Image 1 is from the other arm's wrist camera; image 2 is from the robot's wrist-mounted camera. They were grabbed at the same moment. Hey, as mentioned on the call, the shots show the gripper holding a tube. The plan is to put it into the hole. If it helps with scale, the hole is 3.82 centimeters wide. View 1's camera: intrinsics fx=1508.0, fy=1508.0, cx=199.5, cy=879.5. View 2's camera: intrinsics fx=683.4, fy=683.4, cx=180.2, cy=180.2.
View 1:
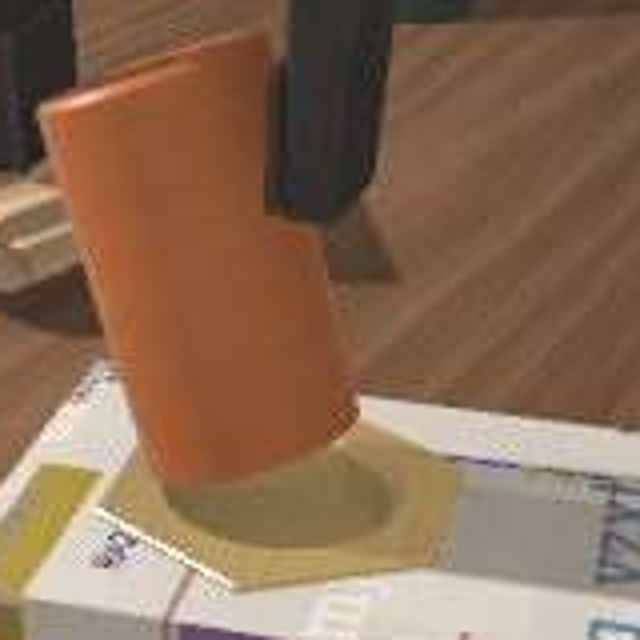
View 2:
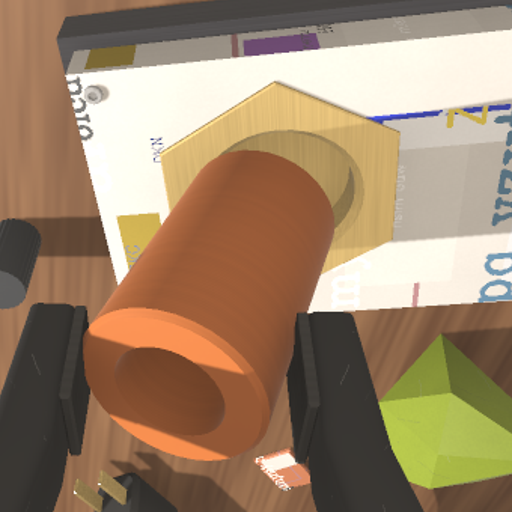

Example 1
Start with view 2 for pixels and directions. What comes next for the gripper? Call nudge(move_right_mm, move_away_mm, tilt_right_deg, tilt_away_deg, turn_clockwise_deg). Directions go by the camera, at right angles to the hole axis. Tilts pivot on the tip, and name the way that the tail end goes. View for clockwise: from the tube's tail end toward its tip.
nudge(5.9, 1.1, 19, 7, 0)
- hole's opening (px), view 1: (283, 485)
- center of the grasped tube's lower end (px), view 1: (253, 440)
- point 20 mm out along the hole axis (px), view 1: (289, 375)
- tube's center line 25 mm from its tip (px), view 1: (212, 293)
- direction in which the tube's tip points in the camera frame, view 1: [0.28, 0.81, 0.51]
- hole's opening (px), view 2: (280, 199)
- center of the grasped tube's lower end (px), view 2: (259, 216)
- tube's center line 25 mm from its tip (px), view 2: (227, 277)
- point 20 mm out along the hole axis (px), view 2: (288, 251)
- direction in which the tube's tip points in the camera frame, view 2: [0.37, -0.50, 0.78]
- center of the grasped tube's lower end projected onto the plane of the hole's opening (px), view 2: (257, 199)
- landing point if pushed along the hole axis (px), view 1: (251, 478)

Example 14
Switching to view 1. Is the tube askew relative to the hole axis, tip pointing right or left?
right

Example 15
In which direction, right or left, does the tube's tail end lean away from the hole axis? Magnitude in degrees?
18° left

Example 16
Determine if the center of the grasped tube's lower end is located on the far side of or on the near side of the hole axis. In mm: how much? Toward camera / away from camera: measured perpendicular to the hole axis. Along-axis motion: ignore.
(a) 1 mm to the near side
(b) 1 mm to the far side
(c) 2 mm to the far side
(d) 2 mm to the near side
c

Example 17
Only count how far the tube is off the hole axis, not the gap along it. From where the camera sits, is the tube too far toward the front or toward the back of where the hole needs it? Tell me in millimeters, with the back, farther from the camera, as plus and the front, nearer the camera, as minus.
+2 mm

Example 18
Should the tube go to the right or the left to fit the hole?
It should go to the right.

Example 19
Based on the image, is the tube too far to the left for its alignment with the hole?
Yes
